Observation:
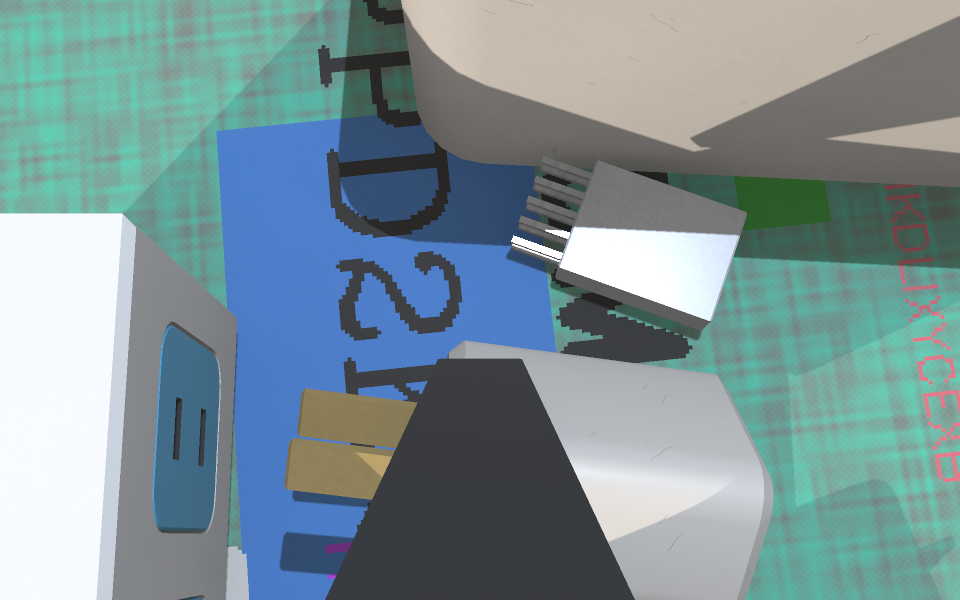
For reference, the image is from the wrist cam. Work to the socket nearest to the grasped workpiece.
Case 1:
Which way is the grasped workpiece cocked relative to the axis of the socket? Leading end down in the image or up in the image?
Up
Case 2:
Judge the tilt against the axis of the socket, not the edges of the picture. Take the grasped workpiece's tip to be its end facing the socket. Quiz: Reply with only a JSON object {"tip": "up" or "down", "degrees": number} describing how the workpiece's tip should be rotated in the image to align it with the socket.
{"tip": "down", "degrees": 7}
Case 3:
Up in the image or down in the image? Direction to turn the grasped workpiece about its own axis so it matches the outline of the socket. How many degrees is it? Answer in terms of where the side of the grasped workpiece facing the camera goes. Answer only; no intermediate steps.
Up, 35°
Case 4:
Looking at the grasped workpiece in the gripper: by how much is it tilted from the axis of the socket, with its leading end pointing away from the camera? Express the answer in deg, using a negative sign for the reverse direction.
-6
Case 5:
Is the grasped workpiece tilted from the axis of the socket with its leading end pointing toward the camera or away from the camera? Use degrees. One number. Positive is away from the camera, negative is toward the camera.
-6
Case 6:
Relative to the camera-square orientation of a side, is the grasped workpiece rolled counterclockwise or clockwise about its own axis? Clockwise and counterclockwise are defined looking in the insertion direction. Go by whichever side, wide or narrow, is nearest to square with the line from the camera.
Counterclockwise
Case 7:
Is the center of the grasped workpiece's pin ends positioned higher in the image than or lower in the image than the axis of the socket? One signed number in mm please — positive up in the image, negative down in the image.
-0.4
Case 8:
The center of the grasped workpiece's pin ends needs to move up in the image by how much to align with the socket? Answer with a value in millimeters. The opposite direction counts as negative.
0.4
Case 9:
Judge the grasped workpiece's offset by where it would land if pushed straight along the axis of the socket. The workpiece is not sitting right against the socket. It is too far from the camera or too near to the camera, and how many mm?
Too near to the camera, by 5.9 mm.
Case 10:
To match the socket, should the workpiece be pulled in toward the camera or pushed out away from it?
Pushed out
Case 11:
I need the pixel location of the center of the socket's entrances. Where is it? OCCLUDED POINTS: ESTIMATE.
(190, 433)
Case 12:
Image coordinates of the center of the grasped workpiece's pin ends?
(293, 436)
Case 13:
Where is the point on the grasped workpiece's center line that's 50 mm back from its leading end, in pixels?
(684, 485)
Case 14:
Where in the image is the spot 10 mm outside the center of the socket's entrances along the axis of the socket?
(267, 433)
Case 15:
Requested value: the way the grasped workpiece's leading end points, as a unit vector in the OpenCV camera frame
[-0.99, -0.14, -0.09]
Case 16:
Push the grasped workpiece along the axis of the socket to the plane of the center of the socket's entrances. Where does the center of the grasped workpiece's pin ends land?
(178, 436)
